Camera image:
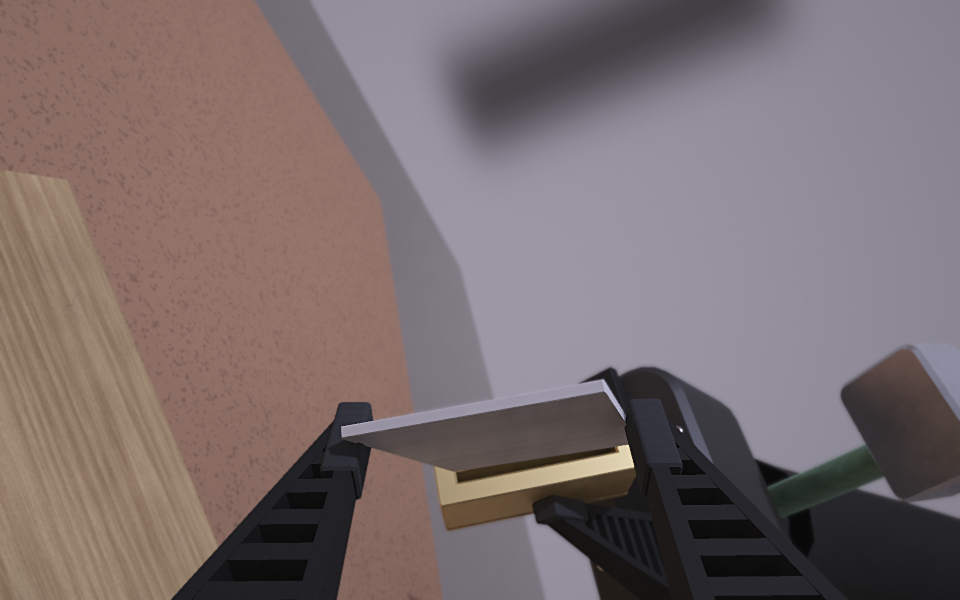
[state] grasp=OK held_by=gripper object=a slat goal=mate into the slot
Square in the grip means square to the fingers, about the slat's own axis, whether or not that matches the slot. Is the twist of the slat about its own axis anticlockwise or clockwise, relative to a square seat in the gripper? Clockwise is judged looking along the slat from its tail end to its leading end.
Anticlockwise
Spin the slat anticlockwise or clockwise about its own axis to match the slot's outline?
Anticlockwise
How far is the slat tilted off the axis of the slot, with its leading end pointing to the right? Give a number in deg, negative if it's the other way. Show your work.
Leading end at (542, 453)
50 mm back along its center line: (476, 416)
If it were straight, that would be at (558, 350)
The difference has a component of 70.4 px to the left
At about 5.78 px/mm, that's 70.4 / 5.78 = 12.2 mm
Its tail end leans asin(12.2 / 50) = 14° that way, so its leading end points to the right
=> 14
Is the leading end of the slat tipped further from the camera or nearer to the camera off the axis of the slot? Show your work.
Leading end at (542, 453)
50 mm back along its center line: (476, 416)
If it were straight, that would be at (558, 350)
The difference has a component of 69.5 px nearer to the camera
At about 5.21 px/mm, that's 69.5 / 5.21 = 13.3 mm
Its tail end leans asin(13.3 / 50) = 15° that way, so its leading end points further from the camera
=> Further
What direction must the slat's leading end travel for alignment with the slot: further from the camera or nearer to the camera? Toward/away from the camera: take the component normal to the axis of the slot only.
Further
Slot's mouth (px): (536, 461)
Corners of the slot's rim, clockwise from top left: (455, 471), (613, 441), (616, 450), (457, 482)
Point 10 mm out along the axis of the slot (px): (538, 448)
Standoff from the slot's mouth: 30.8 mm
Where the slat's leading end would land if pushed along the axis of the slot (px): (535, 493)
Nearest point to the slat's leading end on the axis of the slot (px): (543, 417)
